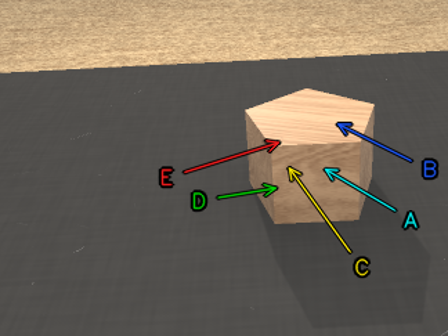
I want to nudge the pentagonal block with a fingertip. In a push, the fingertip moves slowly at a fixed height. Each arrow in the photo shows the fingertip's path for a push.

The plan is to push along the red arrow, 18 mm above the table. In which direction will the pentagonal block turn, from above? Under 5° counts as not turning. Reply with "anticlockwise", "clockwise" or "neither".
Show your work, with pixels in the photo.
The push goes from [184, 172] to [278, 142].
In the photo, it goes mostly right.
The center of mass is at [311, 154].
The push's line passes above the center of mass.
Pushing right, above the center of mass, turns it clockwise.
Answer: clockwise
